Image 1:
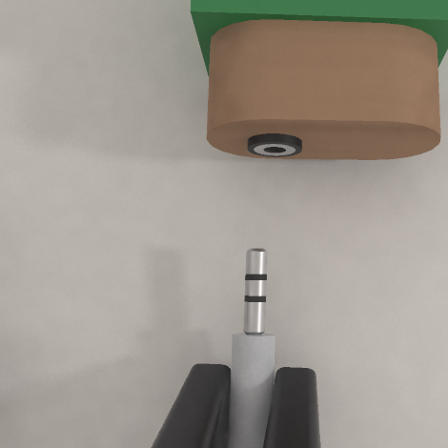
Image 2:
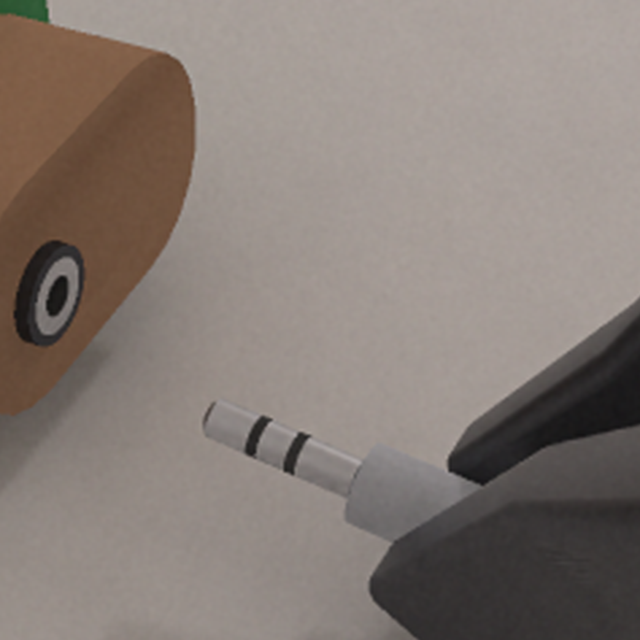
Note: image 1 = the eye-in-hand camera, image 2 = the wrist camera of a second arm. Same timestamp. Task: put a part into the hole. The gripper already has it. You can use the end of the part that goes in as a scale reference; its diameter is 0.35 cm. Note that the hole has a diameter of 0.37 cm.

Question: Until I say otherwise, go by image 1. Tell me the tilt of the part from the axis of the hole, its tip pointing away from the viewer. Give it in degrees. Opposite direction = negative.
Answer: -7

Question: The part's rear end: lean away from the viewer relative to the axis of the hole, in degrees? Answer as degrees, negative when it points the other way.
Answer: +7

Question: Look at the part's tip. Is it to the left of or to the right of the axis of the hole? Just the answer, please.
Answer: left

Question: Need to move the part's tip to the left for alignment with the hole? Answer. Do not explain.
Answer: no

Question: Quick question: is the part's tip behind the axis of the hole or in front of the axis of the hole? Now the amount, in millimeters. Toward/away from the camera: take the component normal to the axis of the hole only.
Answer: behind, 5.4 mm

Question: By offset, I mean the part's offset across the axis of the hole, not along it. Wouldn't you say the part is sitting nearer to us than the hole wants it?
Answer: No

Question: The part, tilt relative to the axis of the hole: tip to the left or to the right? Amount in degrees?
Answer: right, 1 deg
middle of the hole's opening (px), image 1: [274, 149]
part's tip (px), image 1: [257, 248]
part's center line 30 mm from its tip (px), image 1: [250, 436]
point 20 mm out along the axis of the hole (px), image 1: [272, 271]
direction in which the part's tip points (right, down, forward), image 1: [0.02, -0.99, 0.14]
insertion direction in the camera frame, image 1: [-0.02, -0.97, 0.25]
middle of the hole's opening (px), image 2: [57, 296]
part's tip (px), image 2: [209, 415]
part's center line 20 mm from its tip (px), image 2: [431, 512]
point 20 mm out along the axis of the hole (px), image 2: [270, 362]
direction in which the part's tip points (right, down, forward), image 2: [-0.88, -0.37, 0.29]
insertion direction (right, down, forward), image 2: [-0.89, -0.27, 0.36]
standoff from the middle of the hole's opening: 15.5 mm
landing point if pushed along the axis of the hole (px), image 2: [47, 362]
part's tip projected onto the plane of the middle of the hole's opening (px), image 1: [259, 158]

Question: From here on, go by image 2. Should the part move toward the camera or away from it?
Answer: toward

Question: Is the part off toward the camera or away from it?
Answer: away
